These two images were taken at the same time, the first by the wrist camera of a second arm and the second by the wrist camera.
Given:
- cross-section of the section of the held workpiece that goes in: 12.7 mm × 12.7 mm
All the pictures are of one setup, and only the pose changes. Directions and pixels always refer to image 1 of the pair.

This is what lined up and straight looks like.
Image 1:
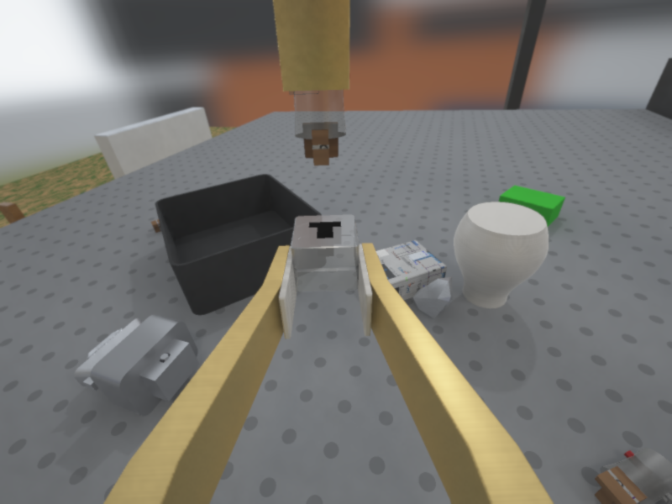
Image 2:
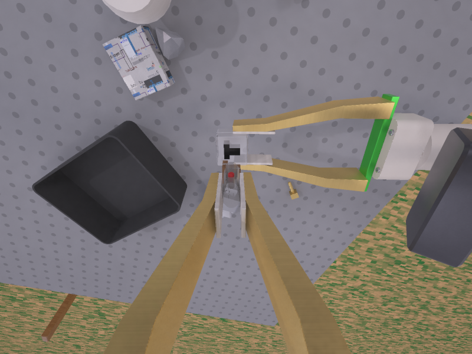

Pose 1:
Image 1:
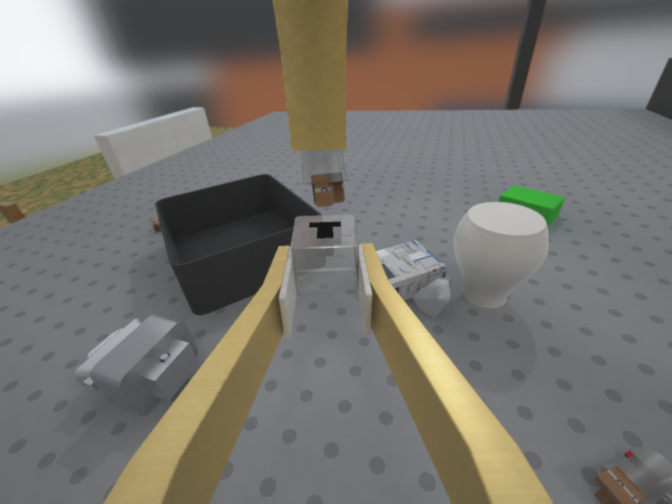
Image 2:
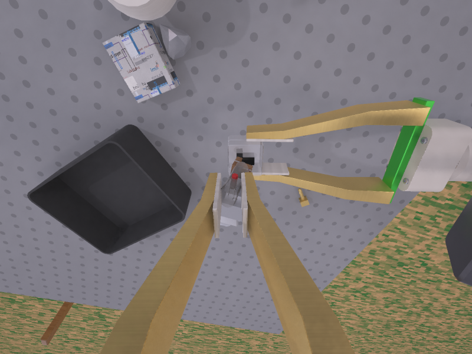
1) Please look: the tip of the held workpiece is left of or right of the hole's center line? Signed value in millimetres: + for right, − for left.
+1

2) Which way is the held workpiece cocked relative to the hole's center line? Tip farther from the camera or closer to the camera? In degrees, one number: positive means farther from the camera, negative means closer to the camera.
-18

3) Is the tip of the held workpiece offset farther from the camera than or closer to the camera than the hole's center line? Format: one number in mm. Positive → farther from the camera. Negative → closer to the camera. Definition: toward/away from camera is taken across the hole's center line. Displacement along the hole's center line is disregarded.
+2

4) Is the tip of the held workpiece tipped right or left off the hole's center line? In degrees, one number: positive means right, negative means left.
+4

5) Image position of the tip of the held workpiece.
(327, 204)

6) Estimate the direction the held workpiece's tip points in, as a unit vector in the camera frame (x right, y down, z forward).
[0.11, 0.96, 0.28]

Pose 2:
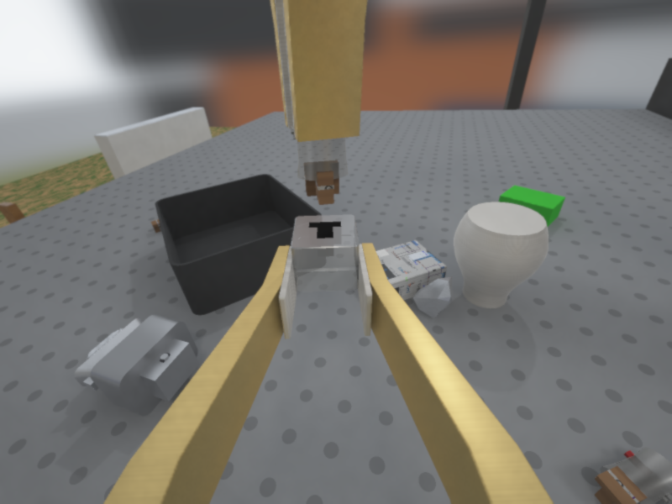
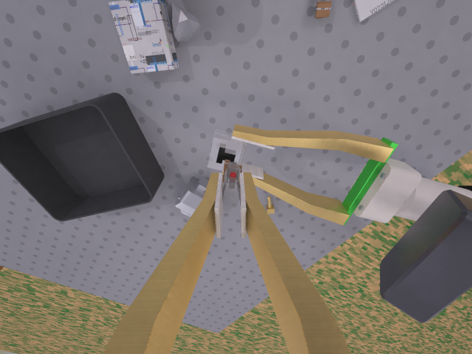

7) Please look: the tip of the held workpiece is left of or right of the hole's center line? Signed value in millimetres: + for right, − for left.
0

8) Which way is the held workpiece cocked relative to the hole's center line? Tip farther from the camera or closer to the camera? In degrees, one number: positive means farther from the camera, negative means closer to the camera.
-1

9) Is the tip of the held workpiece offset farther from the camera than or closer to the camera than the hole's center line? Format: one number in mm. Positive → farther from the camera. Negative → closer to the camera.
-6

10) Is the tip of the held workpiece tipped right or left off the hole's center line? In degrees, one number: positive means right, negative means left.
0

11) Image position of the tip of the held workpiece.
(324, 197)

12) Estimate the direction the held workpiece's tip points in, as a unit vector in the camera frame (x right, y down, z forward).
[0.02, 0.84, 0.55]

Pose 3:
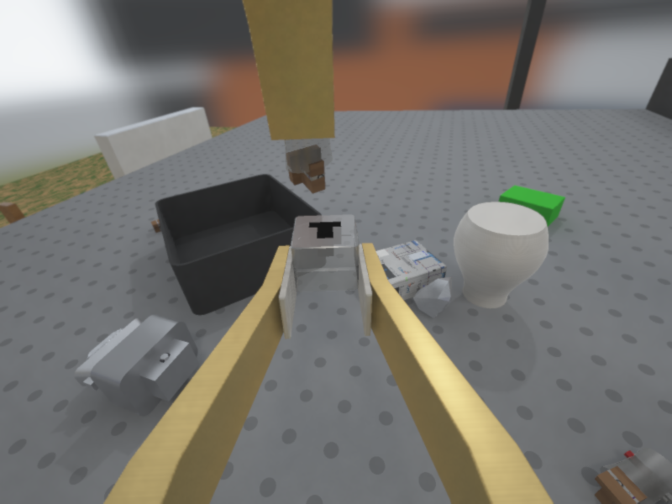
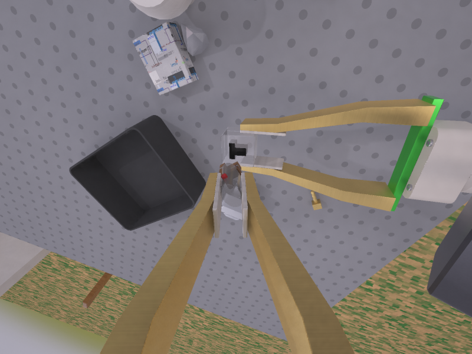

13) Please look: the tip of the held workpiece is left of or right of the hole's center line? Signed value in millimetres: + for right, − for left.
-4

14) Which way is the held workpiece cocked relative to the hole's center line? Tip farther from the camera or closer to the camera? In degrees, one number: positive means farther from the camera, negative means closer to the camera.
+11

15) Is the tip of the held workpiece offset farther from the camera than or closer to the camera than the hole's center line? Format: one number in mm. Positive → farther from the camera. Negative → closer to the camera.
+1

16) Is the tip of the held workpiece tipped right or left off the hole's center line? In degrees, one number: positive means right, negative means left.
+1

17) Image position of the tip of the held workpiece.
(311, 184)

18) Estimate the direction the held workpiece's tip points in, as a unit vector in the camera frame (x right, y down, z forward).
[0.02, 0.70, 0.71]

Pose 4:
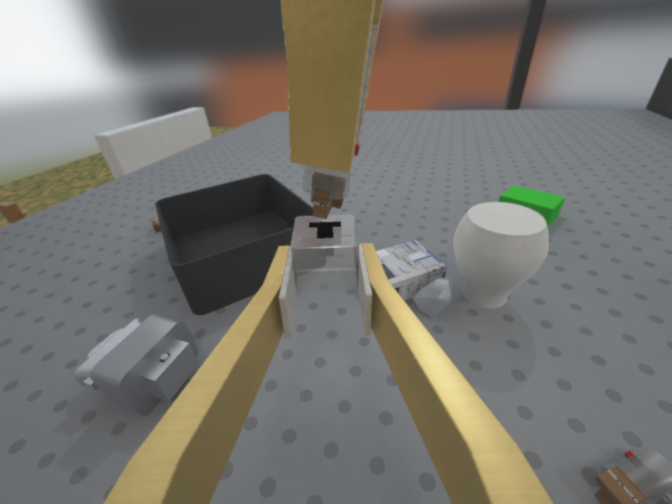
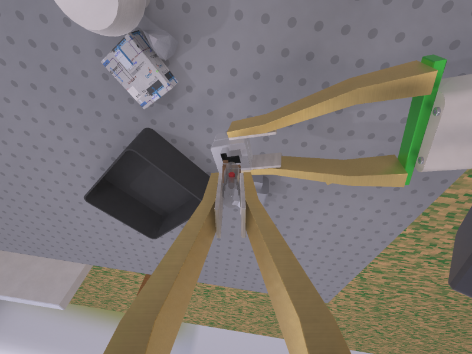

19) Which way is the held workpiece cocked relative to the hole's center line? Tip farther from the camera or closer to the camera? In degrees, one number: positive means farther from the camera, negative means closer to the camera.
+9

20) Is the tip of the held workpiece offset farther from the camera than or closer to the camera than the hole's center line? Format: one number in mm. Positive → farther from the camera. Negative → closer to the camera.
-2

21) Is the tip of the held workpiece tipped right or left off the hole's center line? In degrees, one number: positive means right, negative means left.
-6

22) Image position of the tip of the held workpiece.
(324, 209)

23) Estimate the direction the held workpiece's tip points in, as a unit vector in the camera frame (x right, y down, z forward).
[-0.09, 0.72, 0.68]

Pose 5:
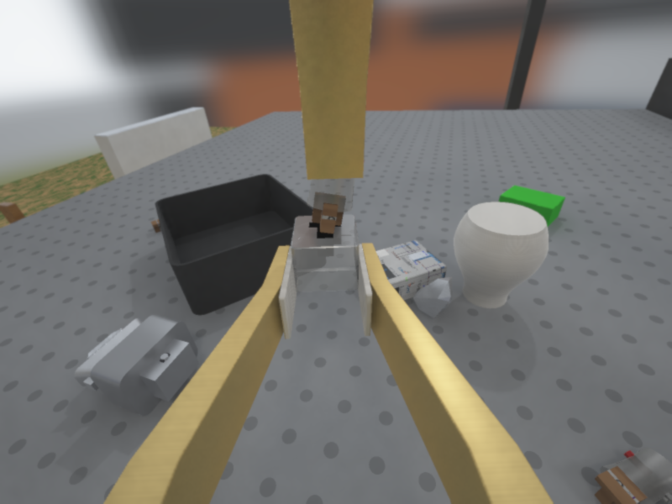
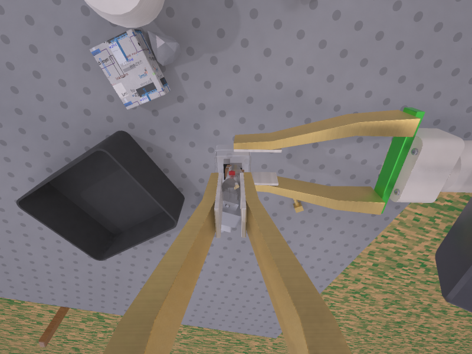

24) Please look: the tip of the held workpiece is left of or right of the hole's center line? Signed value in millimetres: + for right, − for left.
+1

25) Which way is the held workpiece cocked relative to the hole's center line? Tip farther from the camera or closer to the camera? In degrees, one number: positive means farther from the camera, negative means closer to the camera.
-5

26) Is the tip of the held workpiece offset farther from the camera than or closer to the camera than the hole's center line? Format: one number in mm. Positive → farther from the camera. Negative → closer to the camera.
-2

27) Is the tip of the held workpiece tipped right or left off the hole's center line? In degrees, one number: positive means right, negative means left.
-10

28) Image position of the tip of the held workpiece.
(326, 226)

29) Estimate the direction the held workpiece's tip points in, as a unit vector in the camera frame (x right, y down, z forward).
[-0.15, 0.87, 0.47]
